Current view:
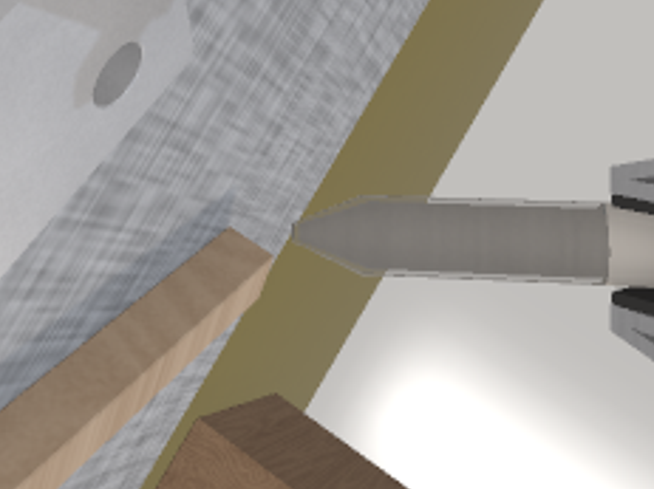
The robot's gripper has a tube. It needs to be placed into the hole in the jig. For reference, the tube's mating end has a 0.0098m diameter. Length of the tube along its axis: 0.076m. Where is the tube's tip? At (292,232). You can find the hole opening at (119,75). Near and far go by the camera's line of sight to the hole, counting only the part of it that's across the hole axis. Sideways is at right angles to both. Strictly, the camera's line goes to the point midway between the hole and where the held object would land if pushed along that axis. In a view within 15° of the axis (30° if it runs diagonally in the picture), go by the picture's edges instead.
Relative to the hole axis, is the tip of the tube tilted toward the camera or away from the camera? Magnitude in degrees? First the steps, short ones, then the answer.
If it were straight, the tube would be seen about 76° from end-on
It's seen about 82° from end-on
Its back end leans 82 - 76 = 6° away from the camera, so its tip points toward the camera
Final answer: 6° toward
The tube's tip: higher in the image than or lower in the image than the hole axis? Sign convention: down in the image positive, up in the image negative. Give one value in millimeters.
5.1
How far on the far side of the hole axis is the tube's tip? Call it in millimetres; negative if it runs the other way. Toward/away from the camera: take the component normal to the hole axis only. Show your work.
Tip at (292,232), hole at (119,75)
Gap along the axis ≈ 33.2 mm
Pushed straight in, it lands at (94,103)
Its miss has a component of 5.3 px toward the camera
Scale that way ≈ 3.23 px/mm
Offset = 5.3 / 3.23 = 1.6 mm
Final answer: -1.6
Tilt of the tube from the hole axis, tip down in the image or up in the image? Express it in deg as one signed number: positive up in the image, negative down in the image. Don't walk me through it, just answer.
-30
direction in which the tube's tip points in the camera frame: [-0.99, 0.00, 0.17]
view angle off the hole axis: 64°
